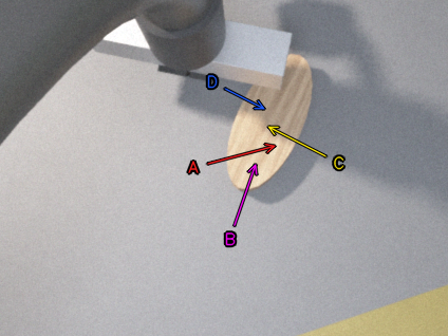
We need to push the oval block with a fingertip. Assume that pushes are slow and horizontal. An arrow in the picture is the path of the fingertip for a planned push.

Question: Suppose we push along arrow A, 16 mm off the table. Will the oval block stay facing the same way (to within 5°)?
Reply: No
